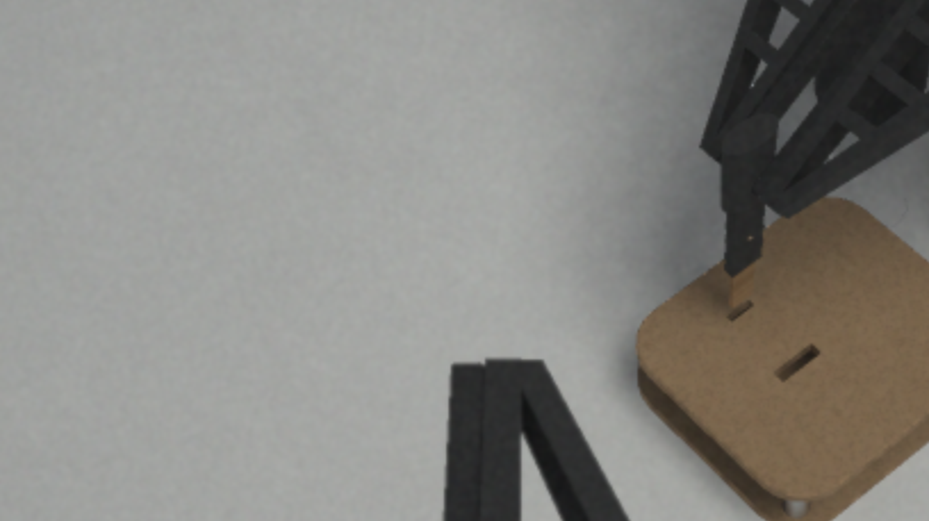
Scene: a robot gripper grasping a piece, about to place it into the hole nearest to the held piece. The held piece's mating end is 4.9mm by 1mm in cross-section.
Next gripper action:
It's lined up and straight, so slide it straight in.

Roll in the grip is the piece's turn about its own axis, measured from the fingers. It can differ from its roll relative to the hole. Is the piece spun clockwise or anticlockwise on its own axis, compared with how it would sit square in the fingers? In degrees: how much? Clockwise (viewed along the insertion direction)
0.0°
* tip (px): (740, 299)
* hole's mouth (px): (740, 310)
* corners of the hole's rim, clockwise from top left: (725, 316), (748, 299), (754, 305), (731, 322)
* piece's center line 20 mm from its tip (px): (744, 233)
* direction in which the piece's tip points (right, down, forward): [0.08, 0.50, 0.86]
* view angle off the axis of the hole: 34.0°
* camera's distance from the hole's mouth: 29.5 cm
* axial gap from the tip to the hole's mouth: 3.6 mm
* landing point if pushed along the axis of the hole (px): (740, 310)
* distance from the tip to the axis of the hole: 0.0 mm
